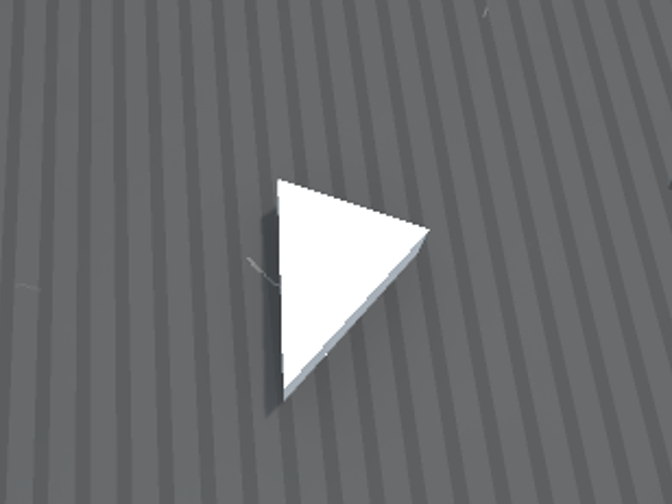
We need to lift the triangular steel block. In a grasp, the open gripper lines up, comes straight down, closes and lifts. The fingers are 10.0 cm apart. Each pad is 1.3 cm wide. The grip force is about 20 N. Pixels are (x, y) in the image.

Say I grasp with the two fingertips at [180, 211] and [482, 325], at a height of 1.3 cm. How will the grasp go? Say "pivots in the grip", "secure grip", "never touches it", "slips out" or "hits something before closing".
secure grip
